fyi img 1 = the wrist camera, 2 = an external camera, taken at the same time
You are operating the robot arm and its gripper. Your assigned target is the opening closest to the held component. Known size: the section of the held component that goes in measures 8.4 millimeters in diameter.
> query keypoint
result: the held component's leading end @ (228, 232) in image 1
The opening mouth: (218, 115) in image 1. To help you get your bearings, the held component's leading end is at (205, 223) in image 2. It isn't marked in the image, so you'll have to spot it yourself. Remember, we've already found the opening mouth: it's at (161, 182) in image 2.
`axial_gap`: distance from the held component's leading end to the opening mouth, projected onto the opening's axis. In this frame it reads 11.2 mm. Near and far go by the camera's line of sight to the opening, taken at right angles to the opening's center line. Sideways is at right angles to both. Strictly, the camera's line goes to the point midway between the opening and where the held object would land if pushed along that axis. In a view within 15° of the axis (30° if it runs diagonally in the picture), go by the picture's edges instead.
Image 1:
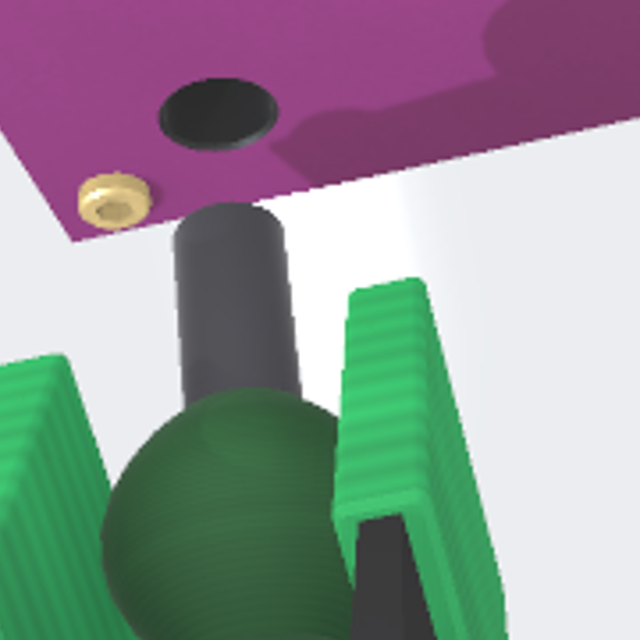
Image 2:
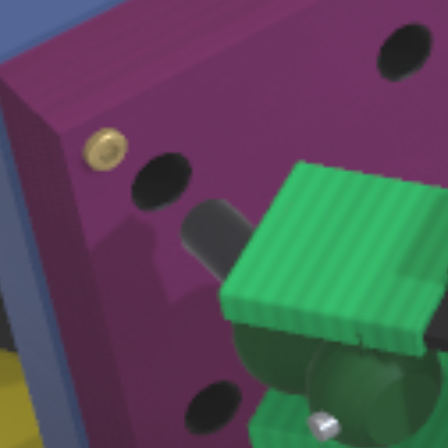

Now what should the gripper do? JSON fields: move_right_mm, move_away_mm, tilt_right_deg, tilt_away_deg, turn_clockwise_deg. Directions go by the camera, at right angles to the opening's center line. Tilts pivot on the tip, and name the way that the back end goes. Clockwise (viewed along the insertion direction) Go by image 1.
{"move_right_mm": 0.0, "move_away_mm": 0.0, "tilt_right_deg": 0, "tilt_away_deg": 0, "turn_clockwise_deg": 0}

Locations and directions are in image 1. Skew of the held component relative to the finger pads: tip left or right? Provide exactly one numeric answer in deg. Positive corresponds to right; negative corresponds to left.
0
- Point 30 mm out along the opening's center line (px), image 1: (247, 457)
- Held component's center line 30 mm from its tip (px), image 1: (260, 610)
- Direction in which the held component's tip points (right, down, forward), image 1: [-0.12, -0.80, 0.59]
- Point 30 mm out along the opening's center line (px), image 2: (282, 296)
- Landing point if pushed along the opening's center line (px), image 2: (161, 182)
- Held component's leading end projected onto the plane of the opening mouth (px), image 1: (218, 115)

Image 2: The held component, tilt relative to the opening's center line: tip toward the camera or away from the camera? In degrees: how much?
0 degrees
